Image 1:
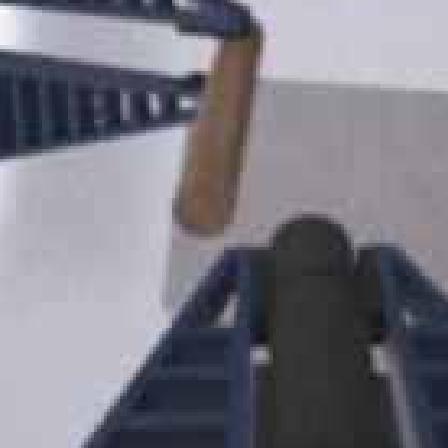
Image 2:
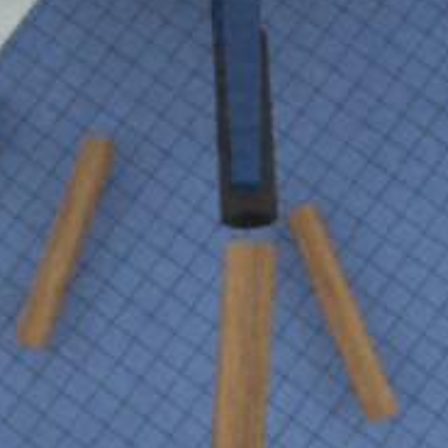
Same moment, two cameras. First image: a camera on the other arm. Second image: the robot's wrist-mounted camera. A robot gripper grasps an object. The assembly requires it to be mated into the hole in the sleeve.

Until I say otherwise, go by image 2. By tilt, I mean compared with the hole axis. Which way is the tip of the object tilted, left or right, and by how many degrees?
Right, 6.6 degrees

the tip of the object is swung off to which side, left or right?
right

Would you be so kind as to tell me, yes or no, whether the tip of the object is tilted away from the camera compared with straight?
No

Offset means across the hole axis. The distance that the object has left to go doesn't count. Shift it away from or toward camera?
Away

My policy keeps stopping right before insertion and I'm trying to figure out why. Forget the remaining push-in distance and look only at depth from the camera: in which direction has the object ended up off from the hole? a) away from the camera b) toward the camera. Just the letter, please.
b

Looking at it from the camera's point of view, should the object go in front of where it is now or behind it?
behind
